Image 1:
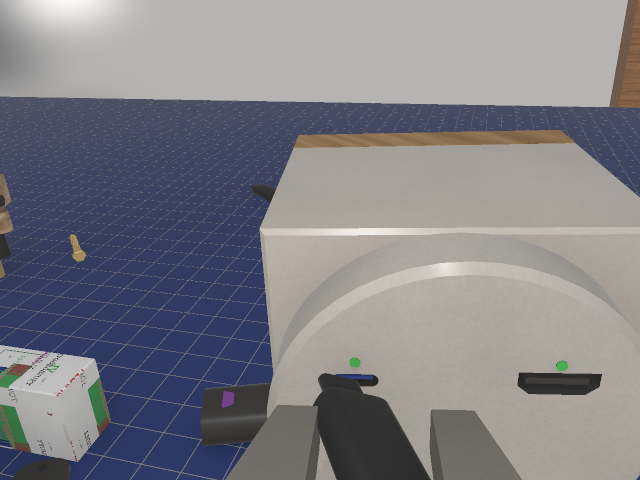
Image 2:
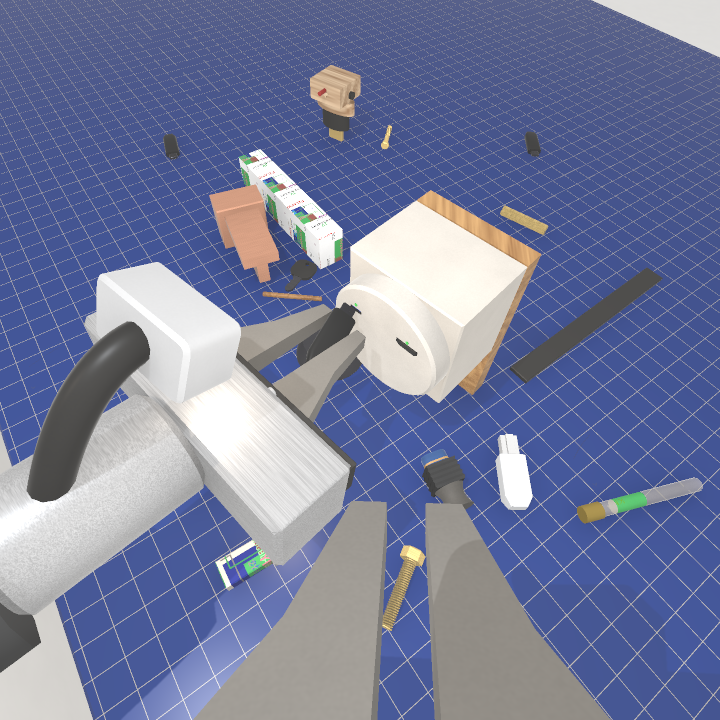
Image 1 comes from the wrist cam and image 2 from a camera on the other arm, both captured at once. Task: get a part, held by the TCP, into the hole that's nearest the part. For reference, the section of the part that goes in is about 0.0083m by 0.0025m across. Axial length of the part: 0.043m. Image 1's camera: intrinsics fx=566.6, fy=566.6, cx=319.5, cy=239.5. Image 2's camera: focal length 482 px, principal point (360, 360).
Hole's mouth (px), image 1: (355, 380)
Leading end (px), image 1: (337, 381)
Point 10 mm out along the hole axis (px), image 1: (353, 418)
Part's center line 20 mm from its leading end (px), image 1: (376, 464)
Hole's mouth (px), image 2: (356, 309)
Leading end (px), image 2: (349, 306)
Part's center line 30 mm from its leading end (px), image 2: (325, 347)
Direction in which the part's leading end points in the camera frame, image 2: [0.40, -0.76, 0.51]
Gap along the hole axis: 2 mm
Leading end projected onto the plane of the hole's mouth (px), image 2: (352, 305)
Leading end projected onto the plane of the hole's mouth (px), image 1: (338, 374)
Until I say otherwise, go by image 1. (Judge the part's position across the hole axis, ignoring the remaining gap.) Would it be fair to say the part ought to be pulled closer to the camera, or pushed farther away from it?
pushed
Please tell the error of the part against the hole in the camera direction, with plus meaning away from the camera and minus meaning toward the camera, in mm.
-1 mm
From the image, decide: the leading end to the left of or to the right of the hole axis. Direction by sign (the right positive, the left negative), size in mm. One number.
-3
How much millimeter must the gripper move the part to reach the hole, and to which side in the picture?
3 mm to the right
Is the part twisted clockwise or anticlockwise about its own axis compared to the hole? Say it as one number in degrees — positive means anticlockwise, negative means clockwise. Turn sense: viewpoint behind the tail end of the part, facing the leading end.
-28.9
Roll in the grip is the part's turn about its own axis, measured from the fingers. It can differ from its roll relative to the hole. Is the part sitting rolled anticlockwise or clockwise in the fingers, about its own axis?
Clockwise
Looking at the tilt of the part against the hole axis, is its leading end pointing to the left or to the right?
Left
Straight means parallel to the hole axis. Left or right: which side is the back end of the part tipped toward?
Right
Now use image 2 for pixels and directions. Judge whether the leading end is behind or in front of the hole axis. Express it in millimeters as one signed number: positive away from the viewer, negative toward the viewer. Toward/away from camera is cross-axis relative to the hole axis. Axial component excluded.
0
